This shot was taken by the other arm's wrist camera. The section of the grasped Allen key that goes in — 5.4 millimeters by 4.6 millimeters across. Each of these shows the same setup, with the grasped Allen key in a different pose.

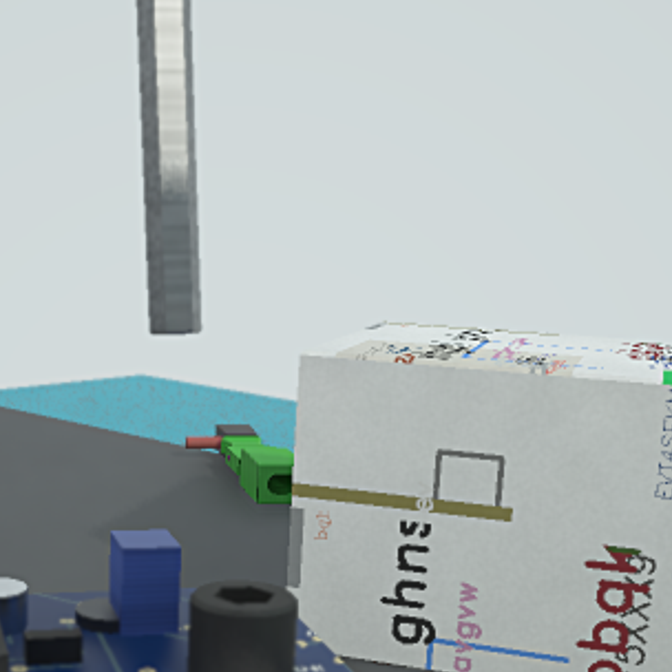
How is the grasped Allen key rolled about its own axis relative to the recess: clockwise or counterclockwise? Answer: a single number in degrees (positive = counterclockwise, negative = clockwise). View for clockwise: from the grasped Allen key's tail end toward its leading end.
-2
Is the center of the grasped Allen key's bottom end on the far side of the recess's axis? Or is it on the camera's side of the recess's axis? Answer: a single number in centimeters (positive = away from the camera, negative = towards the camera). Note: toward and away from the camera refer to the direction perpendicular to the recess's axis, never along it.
2.17
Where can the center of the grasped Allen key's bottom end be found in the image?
(175, 334)

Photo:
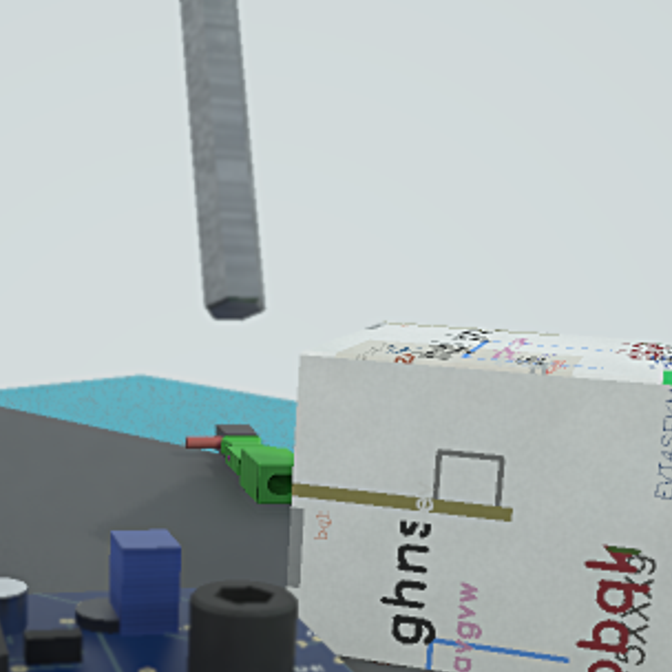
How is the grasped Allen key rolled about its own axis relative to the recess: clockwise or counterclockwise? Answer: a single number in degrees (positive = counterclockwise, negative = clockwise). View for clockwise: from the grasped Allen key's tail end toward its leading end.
2
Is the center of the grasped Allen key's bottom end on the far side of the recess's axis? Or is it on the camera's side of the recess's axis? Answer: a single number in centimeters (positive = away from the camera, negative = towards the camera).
-0.05
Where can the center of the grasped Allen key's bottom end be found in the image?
(235, 311)

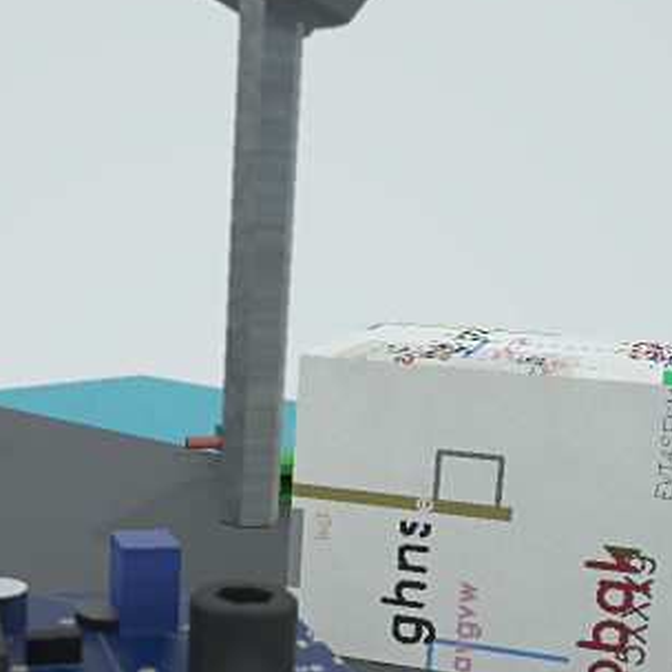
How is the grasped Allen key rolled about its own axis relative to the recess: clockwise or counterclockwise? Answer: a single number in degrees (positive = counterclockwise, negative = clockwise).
0
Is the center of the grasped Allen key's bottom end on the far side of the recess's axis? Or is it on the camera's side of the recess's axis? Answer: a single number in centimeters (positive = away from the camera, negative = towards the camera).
0.00
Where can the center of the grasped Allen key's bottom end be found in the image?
(247, 522)

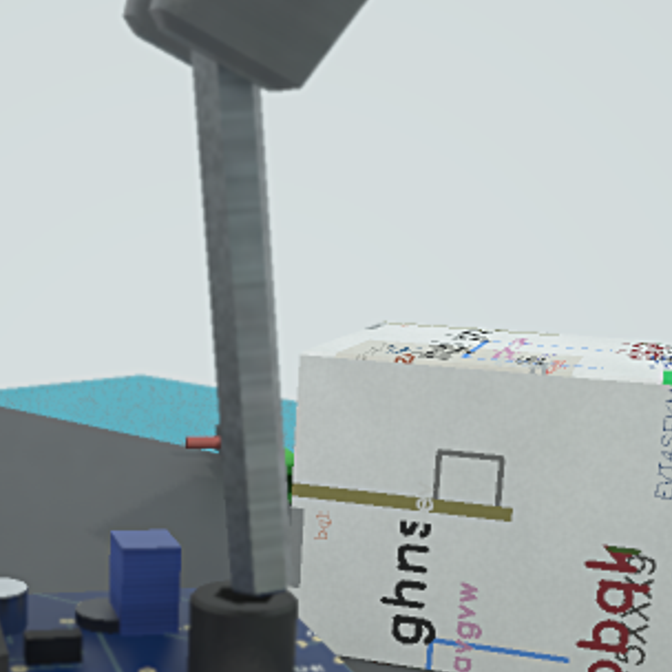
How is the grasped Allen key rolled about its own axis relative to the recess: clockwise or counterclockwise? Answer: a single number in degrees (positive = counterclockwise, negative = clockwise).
0
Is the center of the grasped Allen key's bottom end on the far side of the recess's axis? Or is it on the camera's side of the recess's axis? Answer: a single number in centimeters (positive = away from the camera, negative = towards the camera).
-0.46
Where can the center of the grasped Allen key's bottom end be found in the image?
(262, 588)

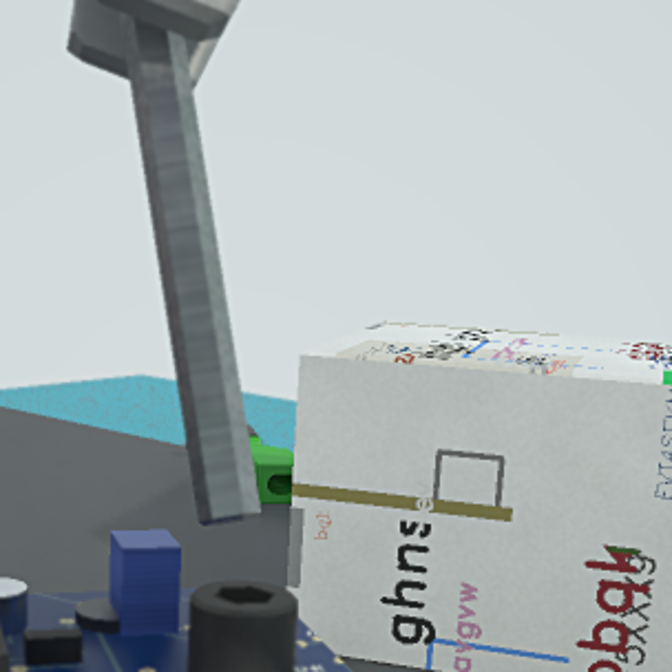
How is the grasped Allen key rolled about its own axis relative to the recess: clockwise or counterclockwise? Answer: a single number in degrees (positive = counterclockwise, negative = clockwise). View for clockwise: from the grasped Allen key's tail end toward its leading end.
-17
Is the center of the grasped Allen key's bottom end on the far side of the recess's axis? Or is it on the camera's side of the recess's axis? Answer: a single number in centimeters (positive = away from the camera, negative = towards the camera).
-0.16
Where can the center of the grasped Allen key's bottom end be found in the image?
(230, 521)

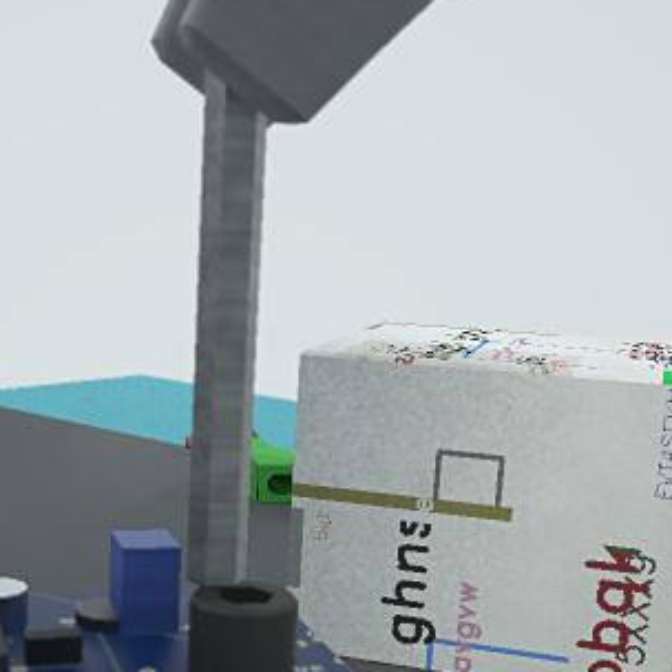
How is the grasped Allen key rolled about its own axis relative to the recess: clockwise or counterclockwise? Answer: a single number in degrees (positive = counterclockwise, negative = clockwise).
-5
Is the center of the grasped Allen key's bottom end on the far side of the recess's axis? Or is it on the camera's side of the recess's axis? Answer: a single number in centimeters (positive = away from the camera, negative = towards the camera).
0.32
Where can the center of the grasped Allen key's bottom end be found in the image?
(215, 581)

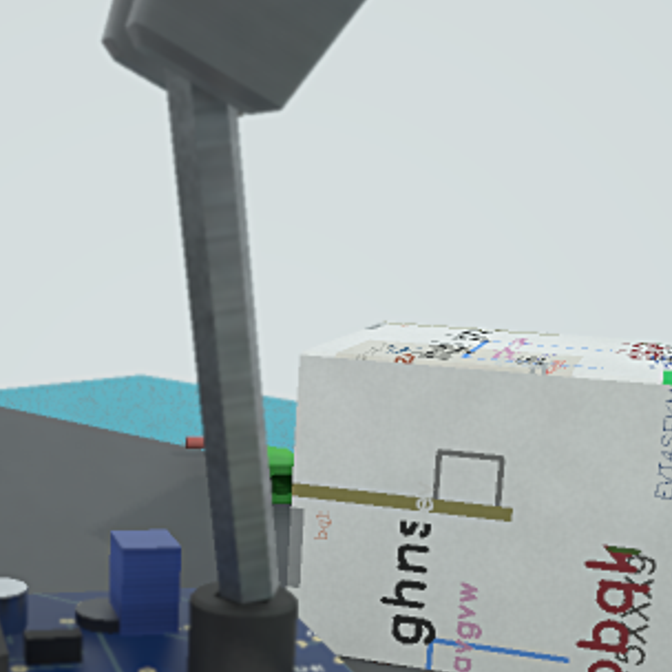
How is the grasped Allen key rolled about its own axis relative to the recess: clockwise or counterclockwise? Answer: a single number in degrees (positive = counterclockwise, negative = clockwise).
0
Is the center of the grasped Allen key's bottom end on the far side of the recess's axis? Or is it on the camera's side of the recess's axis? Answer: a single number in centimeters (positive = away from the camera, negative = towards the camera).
-0.12
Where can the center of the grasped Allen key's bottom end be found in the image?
(250, 593)

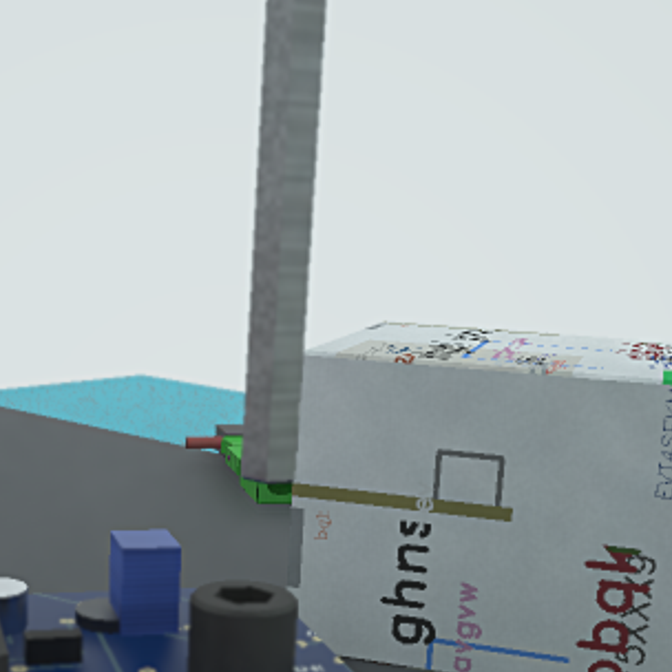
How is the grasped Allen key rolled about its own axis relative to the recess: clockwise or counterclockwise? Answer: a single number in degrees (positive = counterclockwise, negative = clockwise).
9
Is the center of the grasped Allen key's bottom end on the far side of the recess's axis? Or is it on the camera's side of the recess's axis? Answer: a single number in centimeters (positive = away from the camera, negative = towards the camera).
0.08
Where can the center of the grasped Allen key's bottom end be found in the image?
(268, 477)
